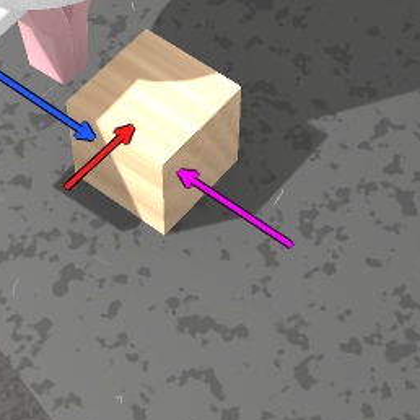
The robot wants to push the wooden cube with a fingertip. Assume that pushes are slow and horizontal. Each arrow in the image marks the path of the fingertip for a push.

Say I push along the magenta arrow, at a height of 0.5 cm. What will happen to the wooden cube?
It slides along with almost no turn.
